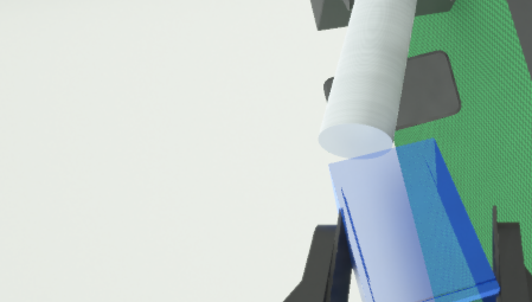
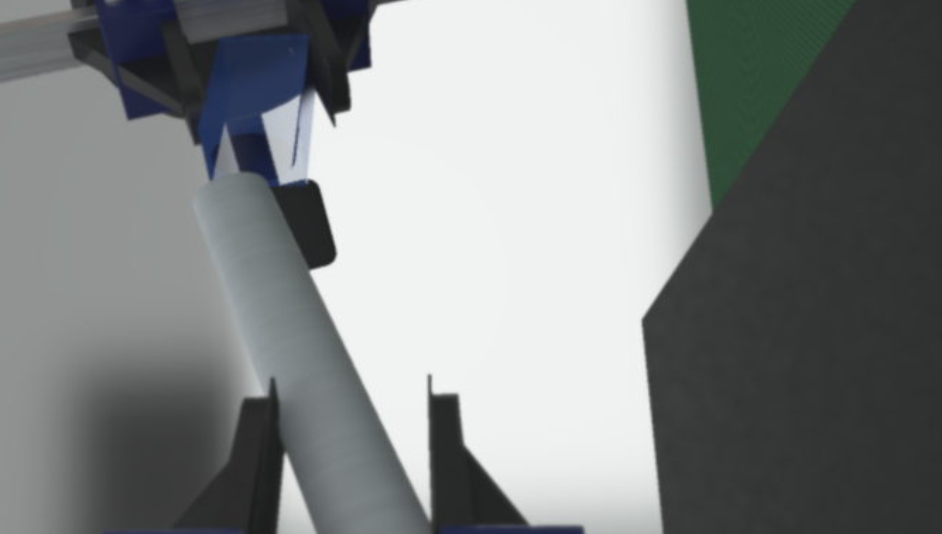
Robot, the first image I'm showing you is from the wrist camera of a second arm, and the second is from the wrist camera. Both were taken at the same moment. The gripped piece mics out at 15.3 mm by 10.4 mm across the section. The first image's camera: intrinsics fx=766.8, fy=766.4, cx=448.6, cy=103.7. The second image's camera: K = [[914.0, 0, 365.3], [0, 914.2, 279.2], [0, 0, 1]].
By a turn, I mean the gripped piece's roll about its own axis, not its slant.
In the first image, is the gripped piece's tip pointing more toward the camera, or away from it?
Toward
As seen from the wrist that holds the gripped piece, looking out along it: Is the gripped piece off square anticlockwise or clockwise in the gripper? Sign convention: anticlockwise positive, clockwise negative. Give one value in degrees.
0.4
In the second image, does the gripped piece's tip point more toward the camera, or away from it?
Away
